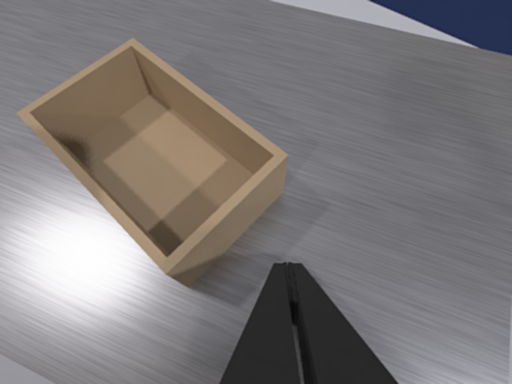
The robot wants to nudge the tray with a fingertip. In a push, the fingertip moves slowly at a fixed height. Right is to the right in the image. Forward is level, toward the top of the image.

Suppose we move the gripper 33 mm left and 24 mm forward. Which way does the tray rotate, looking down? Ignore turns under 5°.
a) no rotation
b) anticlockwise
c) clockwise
a

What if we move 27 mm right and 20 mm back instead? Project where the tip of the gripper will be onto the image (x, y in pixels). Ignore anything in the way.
[359, 323]
